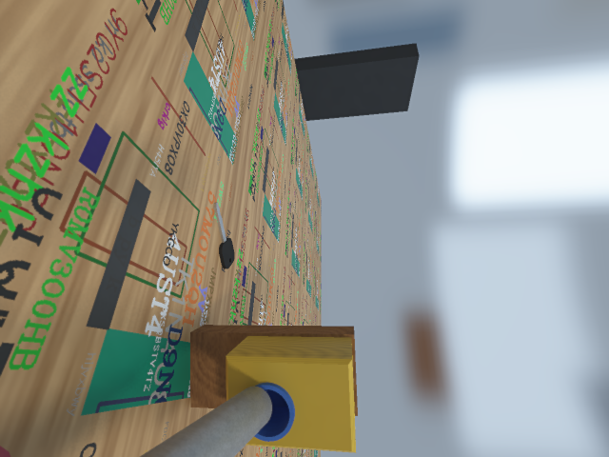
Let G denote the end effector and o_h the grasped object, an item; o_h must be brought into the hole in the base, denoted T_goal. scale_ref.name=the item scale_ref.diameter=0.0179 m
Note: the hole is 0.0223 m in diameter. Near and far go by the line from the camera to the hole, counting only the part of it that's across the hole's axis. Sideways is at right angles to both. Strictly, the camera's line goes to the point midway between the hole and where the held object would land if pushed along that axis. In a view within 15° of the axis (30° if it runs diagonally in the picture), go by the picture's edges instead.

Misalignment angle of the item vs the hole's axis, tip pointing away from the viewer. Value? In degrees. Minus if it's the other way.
5.2

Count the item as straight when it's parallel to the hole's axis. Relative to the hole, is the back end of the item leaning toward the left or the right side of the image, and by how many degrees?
Toward the left side, 10.8 degrees

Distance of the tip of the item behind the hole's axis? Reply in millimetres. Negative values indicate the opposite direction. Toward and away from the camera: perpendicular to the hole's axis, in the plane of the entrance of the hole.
-0.9

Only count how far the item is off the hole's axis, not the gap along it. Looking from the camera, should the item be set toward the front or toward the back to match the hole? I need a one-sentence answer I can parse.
It should be set toward the back.
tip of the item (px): (254, 406)
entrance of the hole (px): (267, 413)
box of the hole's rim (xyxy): [245, 389, 289, 437]
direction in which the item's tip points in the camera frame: [0.27, 0.22, 0.94]
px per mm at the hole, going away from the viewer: 2.0
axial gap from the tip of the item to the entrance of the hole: 2.9 mm
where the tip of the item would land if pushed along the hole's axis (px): (256, 403)
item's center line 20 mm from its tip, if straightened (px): (238, 433)
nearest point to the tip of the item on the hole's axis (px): (265, 416)
